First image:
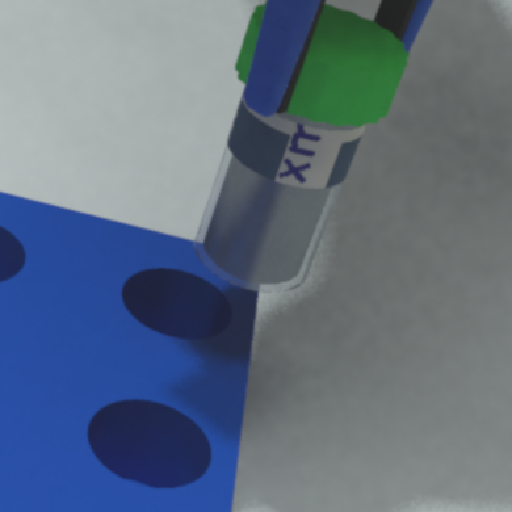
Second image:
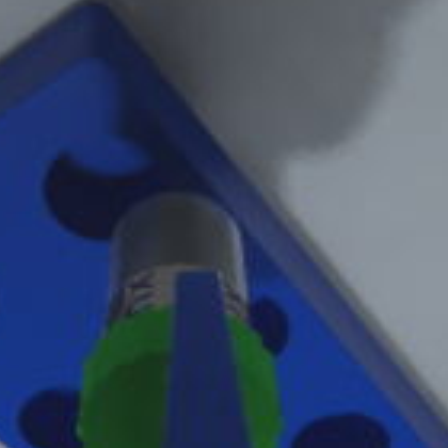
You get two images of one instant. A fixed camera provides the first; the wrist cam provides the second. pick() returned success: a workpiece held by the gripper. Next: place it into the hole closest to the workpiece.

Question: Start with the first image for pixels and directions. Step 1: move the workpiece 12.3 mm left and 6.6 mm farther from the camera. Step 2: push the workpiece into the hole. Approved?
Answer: No. Tilt the workpiece's tail end 4° closer to the camera, pivoting on its tip. Then make that move, and guide it straight in.
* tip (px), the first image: [249, 261]
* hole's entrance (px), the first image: [176, 302]
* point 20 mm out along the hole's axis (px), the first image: [198, 231]
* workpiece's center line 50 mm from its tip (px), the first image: [325, 48]
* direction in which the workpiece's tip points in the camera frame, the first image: [-0.20, 0.78, 0.59]
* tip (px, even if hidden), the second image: [175, 246]
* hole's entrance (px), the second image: [105, 191]
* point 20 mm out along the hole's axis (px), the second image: [103, 248]
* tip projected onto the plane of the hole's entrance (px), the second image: [172, 187]
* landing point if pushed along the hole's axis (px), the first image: [224, 335]
